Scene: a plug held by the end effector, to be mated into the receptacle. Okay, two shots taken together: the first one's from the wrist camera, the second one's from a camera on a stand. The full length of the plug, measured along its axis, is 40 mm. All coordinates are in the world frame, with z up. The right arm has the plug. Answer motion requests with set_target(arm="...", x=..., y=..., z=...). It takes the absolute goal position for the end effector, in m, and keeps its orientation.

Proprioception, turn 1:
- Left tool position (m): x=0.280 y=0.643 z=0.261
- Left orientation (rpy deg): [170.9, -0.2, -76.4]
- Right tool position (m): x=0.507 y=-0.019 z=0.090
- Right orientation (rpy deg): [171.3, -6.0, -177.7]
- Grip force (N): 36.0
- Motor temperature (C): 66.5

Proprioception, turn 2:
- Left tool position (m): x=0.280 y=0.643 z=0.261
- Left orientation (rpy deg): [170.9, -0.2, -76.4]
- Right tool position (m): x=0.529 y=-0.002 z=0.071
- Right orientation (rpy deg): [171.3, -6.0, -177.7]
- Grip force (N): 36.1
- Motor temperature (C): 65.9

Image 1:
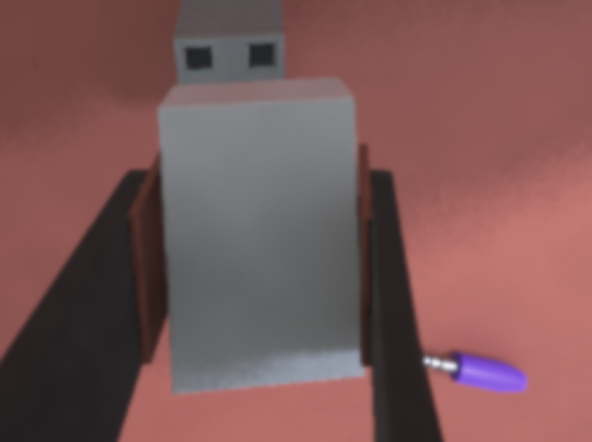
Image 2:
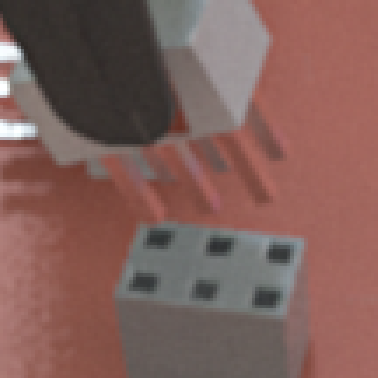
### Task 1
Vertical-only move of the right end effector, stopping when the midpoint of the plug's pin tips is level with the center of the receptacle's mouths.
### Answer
set_target(arm="right", x=0.529, y=-0.002, z=0.054)

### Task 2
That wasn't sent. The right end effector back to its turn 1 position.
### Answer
set_target(arm="right", x=0.507, y=-0.019, z=0.090)

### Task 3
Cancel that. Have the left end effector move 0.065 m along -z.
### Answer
set_target(arm="left", x=0.280, y=0.643, z=0.196)
